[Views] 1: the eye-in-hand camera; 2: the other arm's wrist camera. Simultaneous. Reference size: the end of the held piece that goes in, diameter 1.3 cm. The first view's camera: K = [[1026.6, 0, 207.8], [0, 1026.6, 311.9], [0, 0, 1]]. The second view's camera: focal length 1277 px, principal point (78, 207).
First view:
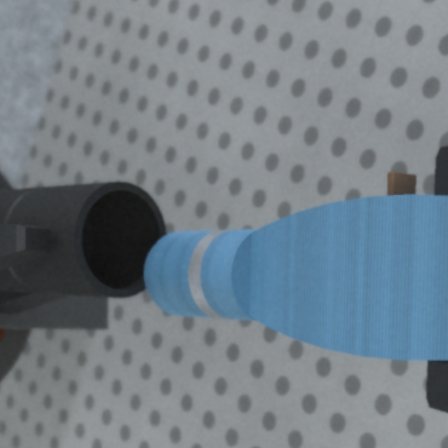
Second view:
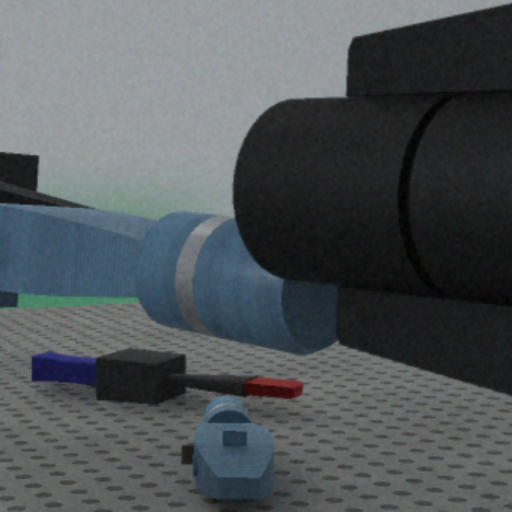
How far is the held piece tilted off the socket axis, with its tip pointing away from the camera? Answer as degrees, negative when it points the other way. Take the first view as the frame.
2
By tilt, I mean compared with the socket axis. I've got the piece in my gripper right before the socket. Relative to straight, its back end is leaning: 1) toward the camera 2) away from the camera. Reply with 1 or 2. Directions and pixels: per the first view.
1
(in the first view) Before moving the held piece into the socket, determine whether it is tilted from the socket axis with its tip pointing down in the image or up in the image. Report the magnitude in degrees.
down, 1°
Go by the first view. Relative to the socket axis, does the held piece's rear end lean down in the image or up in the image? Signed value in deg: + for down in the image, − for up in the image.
-1
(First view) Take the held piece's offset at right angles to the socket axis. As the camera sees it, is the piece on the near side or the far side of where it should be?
the far side
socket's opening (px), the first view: (122, 240)
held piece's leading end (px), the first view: (173, 273)
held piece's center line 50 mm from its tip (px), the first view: (437, 278)
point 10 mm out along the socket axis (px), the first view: (165, 240)
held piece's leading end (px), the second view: (321, 292)
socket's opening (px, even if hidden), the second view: (297, 189)
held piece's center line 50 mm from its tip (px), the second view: (24, 244)
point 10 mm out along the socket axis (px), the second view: (224, 186)
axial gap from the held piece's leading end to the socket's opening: 0.3 mm
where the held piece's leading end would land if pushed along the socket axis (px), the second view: (324, 292)
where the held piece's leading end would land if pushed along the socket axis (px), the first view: (172, 273)
